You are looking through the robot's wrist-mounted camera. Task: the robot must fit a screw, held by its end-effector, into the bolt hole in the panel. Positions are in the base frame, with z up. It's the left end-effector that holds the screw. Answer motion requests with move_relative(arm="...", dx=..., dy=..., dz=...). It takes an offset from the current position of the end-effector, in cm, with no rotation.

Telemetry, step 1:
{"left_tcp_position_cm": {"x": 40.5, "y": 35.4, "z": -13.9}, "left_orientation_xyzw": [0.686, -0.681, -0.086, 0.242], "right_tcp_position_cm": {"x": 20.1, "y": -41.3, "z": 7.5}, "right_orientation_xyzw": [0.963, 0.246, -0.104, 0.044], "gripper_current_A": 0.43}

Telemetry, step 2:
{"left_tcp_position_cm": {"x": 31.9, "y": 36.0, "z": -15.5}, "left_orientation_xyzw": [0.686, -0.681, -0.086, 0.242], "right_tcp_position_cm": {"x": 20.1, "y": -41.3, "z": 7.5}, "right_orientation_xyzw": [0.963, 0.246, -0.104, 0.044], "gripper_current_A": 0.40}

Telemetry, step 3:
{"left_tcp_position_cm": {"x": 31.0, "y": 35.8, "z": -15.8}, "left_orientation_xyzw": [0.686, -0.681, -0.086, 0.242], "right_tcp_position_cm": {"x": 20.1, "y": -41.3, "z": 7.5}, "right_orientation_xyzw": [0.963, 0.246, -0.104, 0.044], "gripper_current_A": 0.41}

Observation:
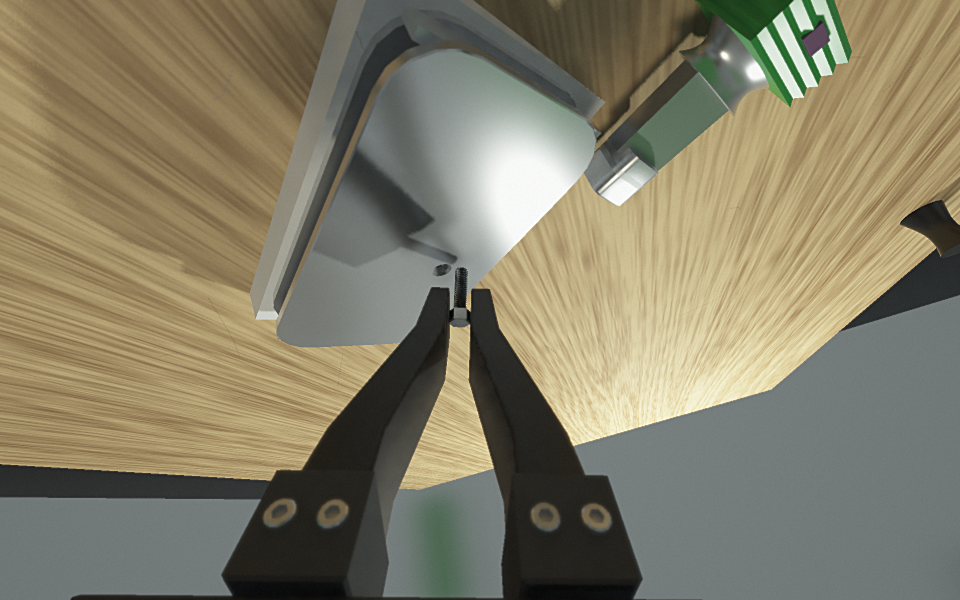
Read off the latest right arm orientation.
[0.963, 0.246, -0.104, 0.044]
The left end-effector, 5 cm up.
move_relative(arm="left", dx=0.0, dy=0.0, dz=5.0)
